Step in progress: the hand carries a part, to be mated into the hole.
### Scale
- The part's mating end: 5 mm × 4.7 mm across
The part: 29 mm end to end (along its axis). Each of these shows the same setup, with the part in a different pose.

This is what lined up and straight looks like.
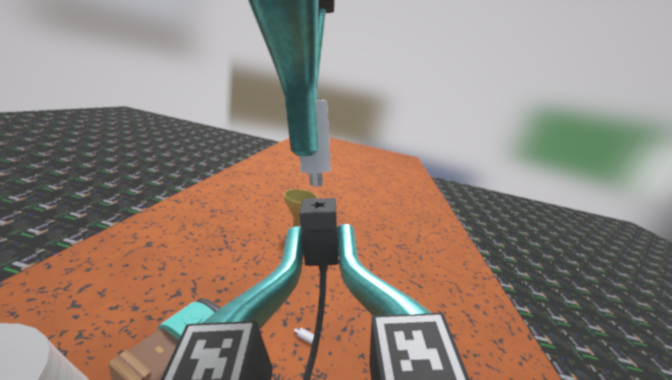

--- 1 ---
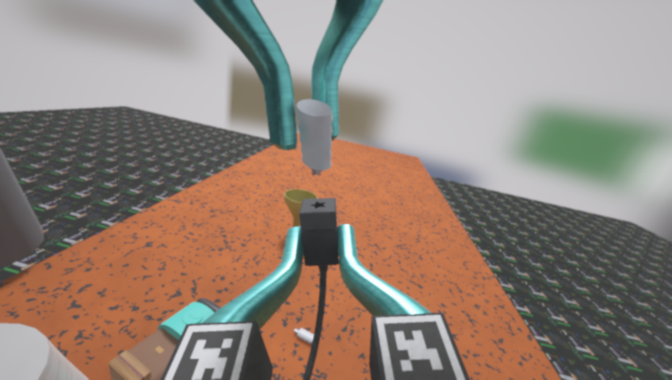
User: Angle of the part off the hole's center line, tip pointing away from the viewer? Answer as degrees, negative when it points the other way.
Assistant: 34
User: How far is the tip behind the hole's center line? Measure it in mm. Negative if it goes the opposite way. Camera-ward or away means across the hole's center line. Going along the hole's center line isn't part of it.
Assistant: 3.8
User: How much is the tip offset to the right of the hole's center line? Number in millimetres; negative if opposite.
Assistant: 0.4
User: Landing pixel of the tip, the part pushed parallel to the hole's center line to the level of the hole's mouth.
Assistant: [319, 200]
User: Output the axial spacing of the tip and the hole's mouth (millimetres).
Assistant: 11.7 mm

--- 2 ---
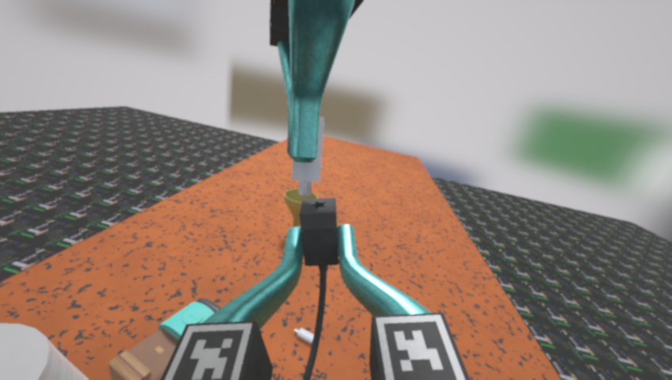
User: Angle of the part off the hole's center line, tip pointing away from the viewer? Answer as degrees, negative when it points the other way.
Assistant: -10
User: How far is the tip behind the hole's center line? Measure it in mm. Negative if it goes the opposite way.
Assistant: 3.8
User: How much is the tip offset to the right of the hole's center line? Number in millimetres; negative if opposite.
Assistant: -4.6
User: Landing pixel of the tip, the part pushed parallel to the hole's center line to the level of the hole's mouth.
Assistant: [305, 201]
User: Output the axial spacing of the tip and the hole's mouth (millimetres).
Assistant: 3.0 mm

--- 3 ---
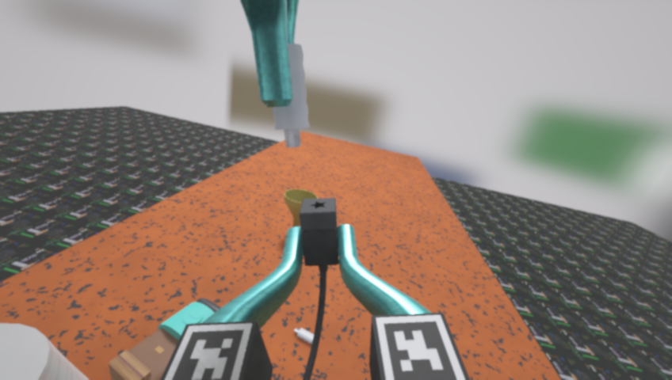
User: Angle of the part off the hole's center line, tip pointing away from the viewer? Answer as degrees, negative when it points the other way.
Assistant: -7
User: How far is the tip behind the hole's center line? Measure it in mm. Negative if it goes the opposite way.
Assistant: -4.7
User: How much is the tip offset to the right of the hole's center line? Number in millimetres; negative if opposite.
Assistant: -6.5
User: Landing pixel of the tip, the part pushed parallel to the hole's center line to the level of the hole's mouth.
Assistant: [301, 212]
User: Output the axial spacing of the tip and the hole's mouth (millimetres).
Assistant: 23.4 mm

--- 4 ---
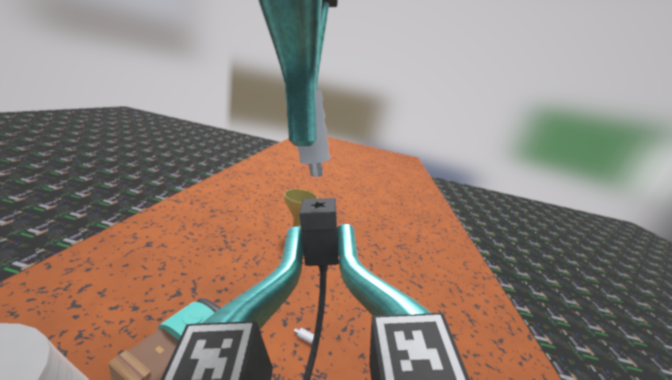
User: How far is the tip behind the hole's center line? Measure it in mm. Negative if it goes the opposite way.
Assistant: 2.2
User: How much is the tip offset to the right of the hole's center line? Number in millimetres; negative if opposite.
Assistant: 0.4
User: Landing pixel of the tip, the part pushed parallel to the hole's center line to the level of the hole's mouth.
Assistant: [319, 202]
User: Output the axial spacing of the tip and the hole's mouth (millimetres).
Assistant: 10.7 mm
